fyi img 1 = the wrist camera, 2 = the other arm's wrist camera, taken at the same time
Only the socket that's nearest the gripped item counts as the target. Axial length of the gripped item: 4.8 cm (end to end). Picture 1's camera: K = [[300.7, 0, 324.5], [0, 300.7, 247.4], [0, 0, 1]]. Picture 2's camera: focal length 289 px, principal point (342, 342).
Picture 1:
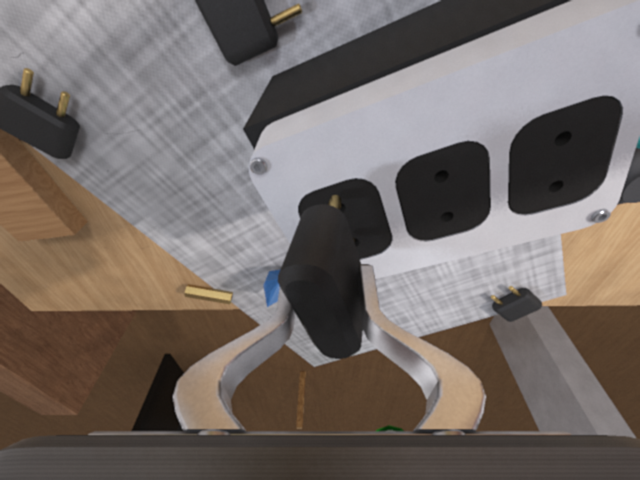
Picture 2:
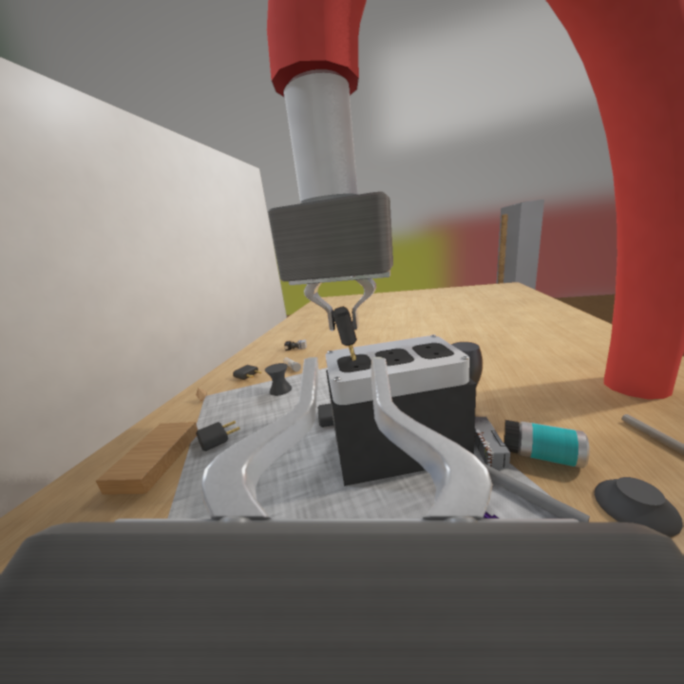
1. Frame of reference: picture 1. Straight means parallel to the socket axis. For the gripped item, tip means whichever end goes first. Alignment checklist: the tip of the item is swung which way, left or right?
right
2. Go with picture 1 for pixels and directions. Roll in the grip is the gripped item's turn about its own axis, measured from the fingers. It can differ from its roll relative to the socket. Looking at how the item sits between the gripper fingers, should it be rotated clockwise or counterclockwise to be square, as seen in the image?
Clockwise
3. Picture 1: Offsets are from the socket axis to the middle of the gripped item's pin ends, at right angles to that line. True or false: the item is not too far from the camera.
True
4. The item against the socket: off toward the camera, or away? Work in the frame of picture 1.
toward the camera
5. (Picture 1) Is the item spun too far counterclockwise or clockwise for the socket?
Clockwise
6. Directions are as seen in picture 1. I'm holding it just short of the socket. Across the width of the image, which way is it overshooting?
To the left.
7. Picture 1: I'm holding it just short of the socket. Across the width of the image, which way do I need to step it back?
To the right.
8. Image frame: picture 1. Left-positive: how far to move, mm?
-1.4 mm
